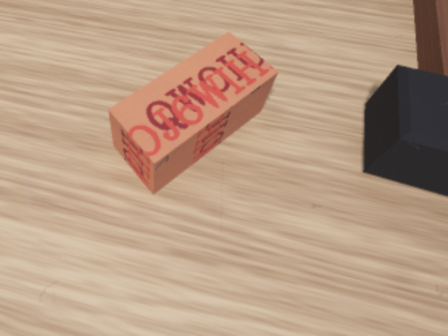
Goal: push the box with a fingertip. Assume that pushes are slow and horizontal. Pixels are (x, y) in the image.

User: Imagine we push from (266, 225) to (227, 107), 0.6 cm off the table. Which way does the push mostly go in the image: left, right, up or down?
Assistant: up

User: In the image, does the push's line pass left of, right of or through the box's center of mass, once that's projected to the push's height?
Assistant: Right of it

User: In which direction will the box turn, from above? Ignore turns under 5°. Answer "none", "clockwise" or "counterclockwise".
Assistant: counterclockwise
